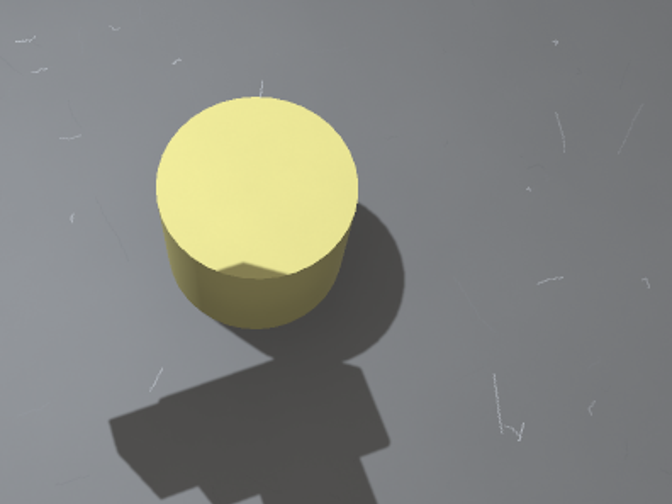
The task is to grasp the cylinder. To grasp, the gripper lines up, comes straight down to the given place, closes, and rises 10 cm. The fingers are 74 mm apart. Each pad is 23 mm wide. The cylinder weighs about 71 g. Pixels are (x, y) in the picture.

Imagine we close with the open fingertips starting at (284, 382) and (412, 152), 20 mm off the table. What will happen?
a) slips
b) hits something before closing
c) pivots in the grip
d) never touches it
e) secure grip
a
